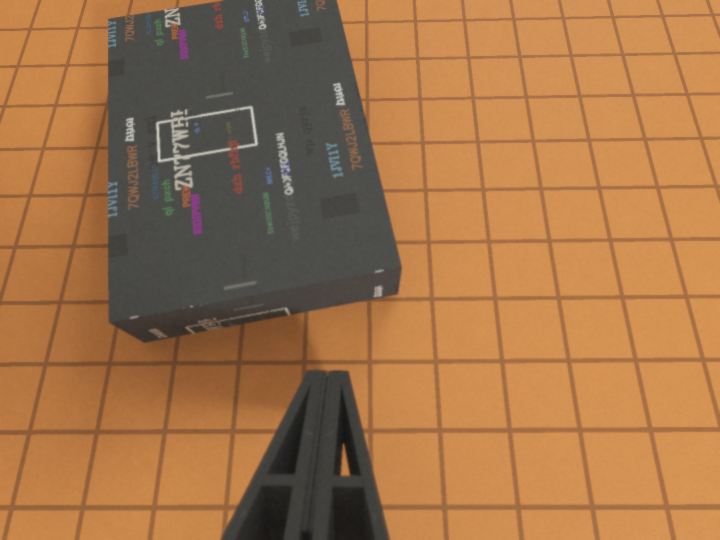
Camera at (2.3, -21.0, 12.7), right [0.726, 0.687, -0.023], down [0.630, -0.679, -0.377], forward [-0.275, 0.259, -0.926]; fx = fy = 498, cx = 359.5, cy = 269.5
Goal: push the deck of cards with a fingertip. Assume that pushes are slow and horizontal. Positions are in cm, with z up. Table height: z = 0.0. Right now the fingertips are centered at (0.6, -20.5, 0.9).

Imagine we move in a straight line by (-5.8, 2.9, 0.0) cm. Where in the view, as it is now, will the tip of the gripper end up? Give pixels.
(255, 175)

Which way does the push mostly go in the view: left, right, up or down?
up

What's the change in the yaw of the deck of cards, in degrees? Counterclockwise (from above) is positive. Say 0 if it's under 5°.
0

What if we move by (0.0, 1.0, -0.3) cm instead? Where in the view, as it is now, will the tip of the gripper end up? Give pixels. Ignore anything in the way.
(359, 370)

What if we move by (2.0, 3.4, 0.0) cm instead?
(488, 350)
